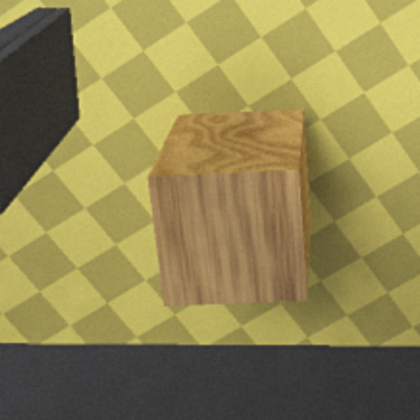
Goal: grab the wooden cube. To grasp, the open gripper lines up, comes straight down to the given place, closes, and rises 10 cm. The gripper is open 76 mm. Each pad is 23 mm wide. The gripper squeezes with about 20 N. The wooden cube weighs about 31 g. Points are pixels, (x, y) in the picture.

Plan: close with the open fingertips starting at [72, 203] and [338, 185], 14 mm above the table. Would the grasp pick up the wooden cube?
Yes.
